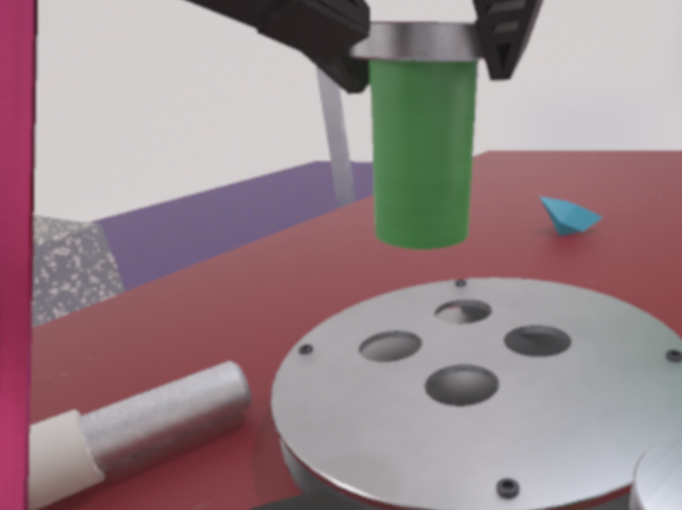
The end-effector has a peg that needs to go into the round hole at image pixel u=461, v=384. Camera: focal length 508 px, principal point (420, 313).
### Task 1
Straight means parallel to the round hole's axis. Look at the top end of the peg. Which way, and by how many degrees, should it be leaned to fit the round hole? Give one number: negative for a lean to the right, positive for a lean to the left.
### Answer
+5.8°

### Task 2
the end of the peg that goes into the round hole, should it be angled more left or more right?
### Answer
right

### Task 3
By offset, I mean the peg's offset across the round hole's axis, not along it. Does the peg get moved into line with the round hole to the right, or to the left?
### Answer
right

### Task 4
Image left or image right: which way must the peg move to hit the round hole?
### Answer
Image right

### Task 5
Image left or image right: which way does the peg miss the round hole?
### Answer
Image left

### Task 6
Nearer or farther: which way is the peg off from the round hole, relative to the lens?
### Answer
Nearer

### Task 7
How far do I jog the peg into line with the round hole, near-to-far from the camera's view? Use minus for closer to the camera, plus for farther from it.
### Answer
+17 mm

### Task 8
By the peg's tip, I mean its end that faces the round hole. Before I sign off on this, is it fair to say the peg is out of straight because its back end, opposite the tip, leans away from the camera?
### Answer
No

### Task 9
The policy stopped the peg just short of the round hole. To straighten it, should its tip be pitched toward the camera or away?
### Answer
Its tip should be pitched toward the camera.

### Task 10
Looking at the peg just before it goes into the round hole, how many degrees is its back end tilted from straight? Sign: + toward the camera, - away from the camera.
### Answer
+3.2°
